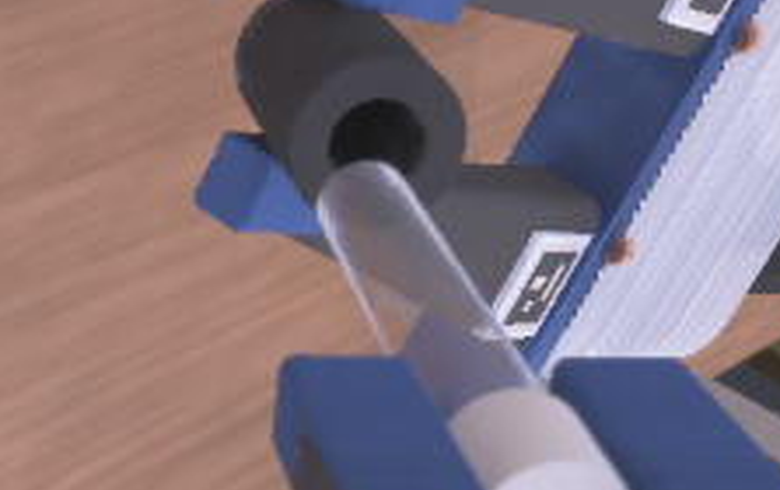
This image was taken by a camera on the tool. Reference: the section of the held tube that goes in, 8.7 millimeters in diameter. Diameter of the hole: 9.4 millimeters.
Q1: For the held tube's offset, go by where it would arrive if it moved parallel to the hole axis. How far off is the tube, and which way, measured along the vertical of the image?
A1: 2.7 mm toward the bottom
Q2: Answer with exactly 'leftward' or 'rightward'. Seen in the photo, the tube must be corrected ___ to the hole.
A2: rightward
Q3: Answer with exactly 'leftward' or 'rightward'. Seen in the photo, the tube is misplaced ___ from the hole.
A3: leftward
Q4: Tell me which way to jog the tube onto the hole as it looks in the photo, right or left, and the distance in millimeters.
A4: Right, 3.3 millimeters
